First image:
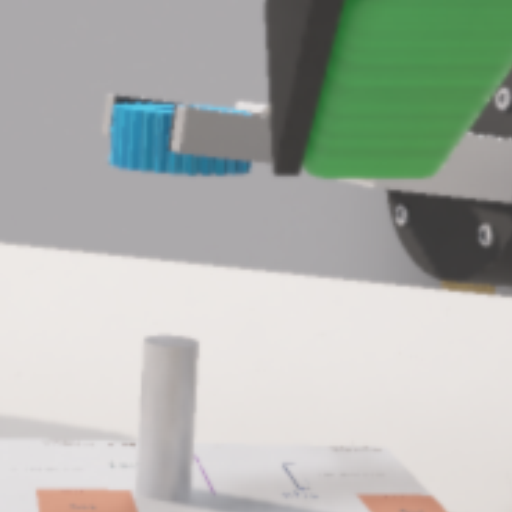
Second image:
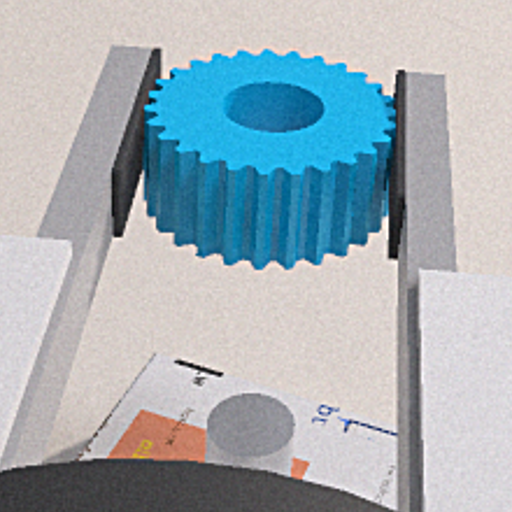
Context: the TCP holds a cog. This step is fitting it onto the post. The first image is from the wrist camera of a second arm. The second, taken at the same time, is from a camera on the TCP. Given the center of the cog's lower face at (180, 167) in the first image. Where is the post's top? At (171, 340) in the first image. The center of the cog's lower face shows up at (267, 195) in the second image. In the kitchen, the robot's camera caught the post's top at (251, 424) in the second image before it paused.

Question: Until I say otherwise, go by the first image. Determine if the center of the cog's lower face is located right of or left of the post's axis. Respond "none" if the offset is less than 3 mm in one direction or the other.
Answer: none

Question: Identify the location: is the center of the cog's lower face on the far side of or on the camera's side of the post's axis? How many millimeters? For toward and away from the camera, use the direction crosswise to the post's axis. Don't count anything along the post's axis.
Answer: 0.0 mm

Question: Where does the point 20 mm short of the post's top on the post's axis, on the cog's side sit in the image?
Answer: (176, 251)

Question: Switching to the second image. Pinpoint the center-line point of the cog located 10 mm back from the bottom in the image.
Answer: (272, 127)

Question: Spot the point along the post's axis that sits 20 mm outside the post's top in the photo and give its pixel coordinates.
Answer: (259, 311)

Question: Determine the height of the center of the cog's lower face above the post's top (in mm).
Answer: 38.6

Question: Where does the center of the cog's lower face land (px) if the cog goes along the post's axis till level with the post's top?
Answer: (251, 424)

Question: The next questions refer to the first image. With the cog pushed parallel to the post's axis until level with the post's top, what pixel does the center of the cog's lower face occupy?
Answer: (171, 340)

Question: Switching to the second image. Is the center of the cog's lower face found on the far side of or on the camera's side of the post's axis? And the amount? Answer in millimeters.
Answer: 0.0 mm
